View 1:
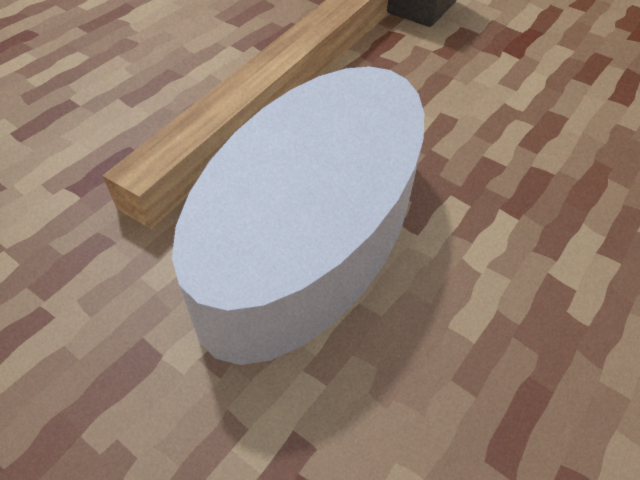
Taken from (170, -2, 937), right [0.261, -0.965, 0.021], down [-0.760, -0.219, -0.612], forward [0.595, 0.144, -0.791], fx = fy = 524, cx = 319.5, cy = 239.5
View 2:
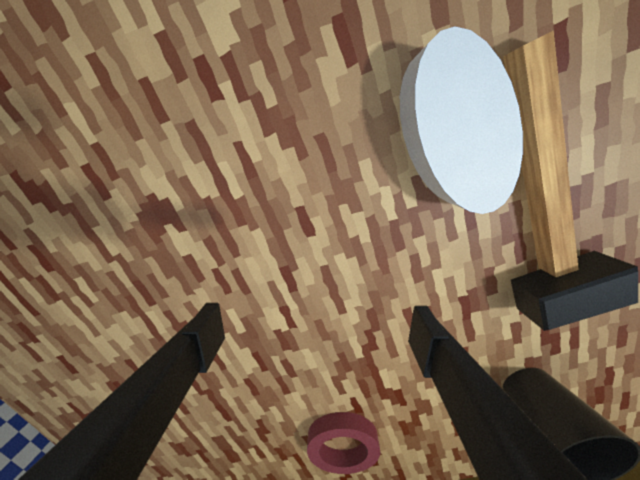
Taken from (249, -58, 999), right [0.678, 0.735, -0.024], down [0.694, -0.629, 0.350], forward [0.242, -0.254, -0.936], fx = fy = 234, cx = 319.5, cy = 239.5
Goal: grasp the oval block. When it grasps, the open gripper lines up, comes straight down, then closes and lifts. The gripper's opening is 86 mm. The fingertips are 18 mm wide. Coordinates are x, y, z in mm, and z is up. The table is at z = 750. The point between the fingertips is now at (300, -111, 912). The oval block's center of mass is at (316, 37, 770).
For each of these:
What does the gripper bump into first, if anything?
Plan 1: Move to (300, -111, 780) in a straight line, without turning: Nothing
